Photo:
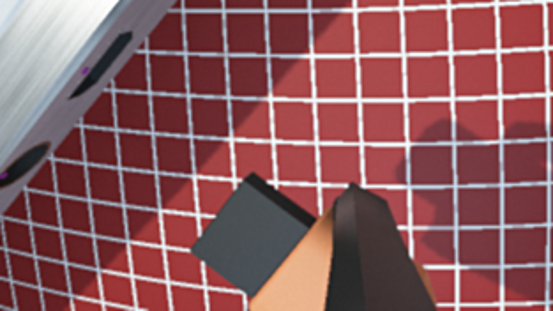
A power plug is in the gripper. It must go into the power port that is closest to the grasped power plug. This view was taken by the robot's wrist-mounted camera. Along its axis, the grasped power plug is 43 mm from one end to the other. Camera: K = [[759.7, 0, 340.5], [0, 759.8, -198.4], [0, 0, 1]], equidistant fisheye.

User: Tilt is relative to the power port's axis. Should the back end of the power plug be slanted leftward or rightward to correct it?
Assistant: It should be slanted leftward.

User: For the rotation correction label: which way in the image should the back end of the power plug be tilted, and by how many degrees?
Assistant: Left, 5°

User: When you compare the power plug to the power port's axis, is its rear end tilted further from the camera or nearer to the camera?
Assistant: Nearer

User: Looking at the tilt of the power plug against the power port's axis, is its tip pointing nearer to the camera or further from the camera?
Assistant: Further

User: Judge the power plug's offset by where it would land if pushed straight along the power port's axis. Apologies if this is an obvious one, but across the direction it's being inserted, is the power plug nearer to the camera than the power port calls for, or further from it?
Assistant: nearer

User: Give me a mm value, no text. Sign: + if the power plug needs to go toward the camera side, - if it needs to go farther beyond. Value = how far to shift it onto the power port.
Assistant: -6.8

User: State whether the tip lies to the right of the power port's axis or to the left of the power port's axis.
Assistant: Left

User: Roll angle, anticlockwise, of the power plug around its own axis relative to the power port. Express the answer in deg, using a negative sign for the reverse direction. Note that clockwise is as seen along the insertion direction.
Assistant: 0

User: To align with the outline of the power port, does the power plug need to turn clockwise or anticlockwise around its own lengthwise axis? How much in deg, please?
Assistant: 0°

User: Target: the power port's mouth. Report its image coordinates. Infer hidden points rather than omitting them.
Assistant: [103, 64]

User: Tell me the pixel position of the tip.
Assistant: [223, 208]

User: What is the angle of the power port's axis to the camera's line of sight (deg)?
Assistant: 75

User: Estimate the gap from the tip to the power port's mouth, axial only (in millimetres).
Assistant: 38.0

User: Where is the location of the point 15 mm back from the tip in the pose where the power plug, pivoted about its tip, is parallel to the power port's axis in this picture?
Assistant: [282, 261]

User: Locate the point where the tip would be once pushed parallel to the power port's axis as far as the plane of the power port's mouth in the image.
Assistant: [85, 69]
